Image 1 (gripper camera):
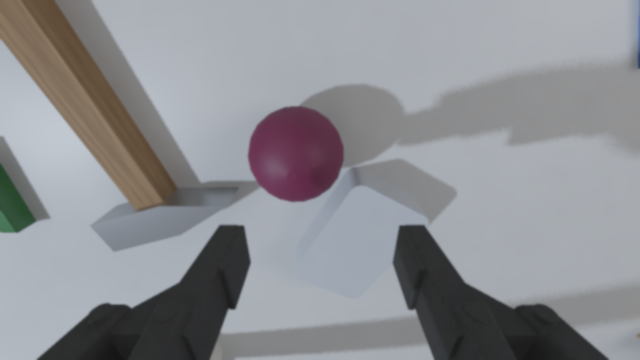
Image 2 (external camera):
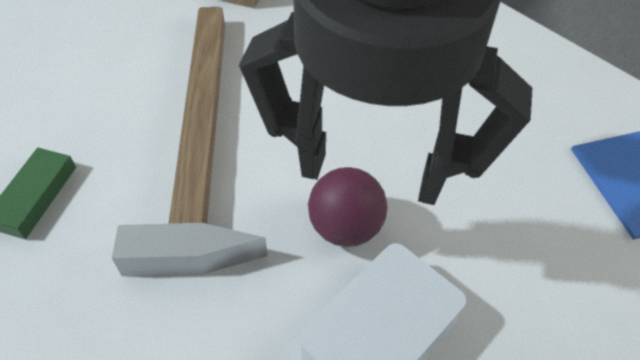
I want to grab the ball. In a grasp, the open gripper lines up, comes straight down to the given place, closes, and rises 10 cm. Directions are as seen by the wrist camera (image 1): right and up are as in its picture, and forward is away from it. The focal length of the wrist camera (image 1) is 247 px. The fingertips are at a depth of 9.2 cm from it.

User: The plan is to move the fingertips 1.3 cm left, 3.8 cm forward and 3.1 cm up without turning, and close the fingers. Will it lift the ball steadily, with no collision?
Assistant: Yes.

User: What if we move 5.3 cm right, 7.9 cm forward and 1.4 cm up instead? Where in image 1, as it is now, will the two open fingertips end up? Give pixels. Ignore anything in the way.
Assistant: (357, 195) and (436, 195)

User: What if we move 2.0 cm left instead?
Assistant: (196, 244) and (342, 244)
